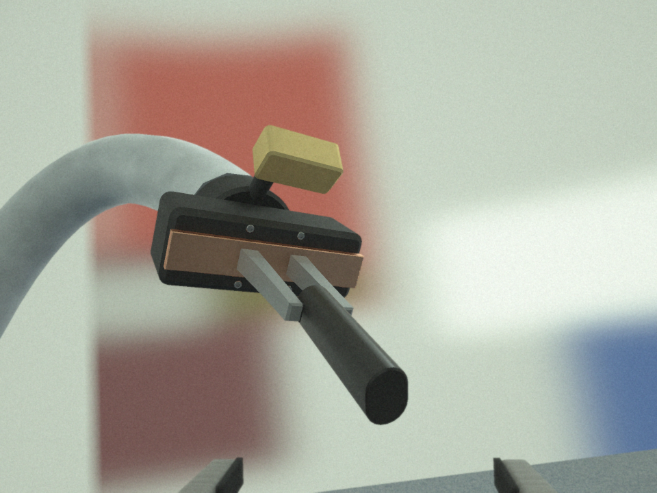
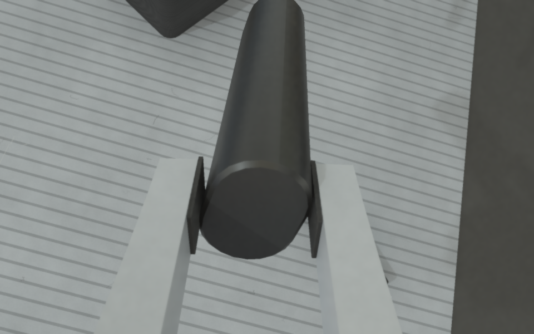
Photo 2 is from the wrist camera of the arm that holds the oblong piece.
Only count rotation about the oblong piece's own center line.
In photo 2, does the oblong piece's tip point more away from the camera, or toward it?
Away
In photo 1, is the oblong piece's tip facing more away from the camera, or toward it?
Toward
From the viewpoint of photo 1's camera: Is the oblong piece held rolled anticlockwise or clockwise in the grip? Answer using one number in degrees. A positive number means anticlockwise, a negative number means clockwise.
18
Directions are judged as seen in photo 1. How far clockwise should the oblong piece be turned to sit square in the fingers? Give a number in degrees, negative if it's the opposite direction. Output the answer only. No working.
18
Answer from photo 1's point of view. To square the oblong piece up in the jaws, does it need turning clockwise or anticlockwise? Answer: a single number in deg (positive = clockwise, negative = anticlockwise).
18
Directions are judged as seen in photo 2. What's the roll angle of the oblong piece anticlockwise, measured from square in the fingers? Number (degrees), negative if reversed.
-18
